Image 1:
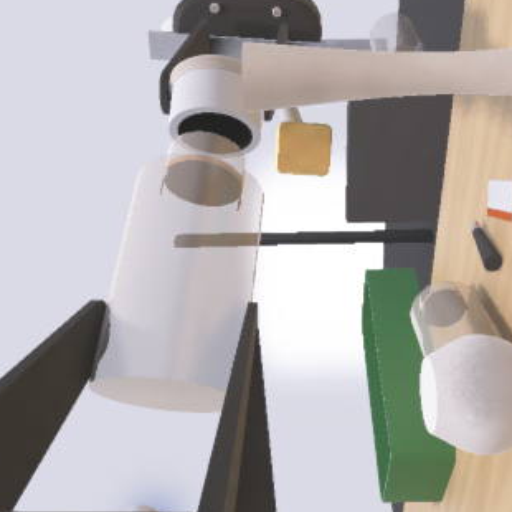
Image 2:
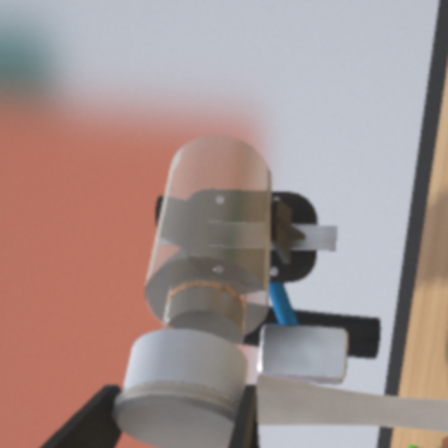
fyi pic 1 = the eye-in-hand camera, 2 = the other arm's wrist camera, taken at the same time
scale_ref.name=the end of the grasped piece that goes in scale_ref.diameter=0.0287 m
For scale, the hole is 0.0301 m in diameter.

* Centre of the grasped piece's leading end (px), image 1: (208, 155)
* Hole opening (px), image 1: (215, 134)
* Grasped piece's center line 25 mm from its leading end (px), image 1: (198, 212)
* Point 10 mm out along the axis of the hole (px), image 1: (213, 156)
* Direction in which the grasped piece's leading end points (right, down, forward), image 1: [0.07, -0.91, 0.42]
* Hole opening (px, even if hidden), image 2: (191, 360)
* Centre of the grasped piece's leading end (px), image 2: (203, 336)
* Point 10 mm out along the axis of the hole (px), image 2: (195, 334)
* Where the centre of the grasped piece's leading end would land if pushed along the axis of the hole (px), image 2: (196, 378)
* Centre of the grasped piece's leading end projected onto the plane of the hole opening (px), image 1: (211, 117)
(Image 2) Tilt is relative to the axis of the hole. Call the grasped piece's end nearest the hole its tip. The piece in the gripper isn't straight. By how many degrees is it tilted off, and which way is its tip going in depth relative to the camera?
7°, tip toward the camera
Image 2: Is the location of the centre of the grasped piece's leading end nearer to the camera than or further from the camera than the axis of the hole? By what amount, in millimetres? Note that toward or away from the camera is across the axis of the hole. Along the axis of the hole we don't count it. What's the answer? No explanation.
11.6 mm further
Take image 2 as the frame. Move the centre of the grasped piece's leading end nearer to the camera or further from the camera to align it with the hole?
Nearer
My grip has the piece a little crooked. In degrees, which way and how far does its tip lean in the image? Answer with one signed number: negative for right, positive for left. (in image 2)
-2°
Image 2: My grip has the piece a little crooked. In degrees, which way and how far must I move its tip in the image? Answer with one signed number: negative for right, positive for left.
2°
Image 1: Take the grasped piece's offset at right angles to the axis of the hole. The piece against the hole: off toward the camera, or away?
toward the camera
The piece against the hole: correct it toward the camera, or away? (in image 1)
away
